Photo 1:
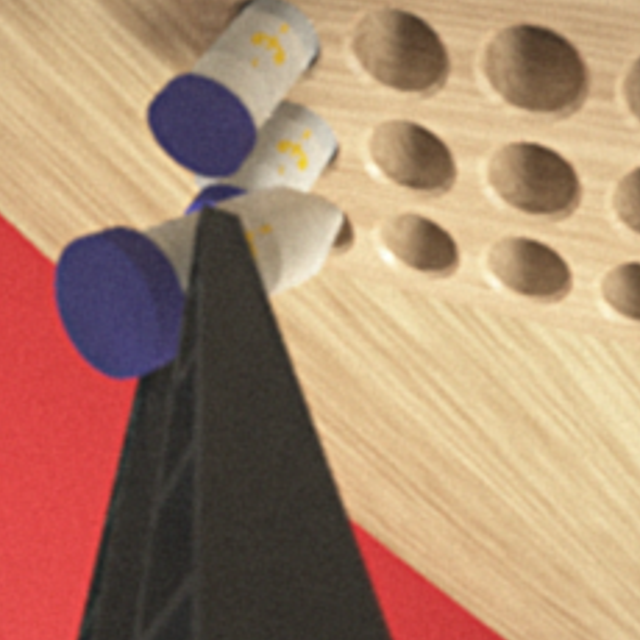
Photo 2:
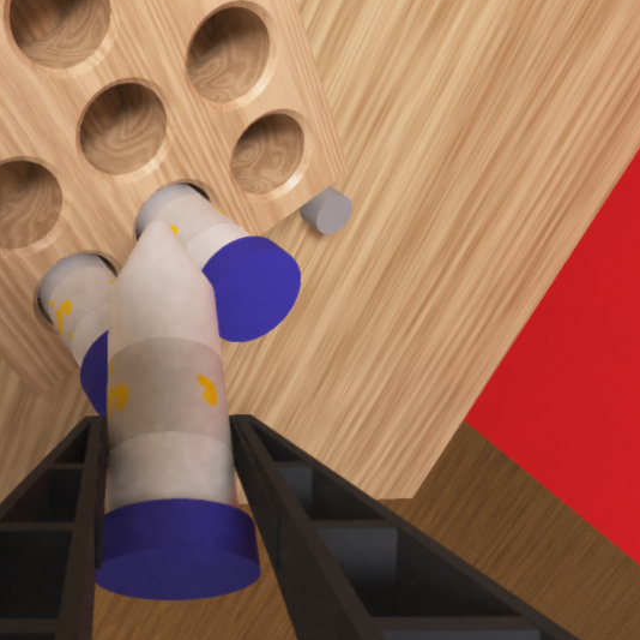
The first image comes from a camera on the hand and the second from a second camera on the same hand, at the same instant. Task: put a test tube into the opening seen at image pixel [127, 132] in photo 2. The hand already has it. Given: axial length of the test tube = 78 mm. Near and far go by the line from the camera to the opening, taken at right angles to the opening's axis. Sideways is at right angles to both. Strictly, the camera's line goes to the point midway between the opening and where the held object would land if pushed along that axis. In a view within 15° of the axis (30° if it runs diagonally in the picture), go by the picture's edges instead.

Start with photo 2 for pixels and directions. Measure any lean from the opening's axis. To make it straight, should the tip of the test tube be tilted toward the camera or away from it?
The tip should be tilted 2° toward the camera.

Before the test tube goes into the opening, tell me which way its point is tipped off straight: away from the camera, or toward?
Away

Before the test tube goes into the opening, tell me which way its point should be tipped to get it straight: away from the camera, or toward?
Toward

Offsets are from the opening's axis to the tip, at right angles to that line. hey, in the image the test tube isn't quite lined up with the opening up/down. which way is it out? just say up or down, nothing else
down

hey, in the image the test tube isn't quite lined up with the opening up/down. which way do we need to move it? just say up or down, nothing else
up

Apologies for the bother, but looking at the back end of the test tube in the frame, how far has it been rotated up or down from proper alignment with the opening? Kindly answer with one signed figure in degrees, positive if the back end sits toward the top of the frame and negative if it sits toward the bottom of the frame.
-29°

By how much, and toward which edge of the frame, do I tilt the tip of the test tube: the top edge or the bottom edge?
29° toward the bottom edge

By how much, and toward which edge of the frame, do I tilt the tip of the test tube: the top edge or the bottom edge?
29° toward the bottom edge
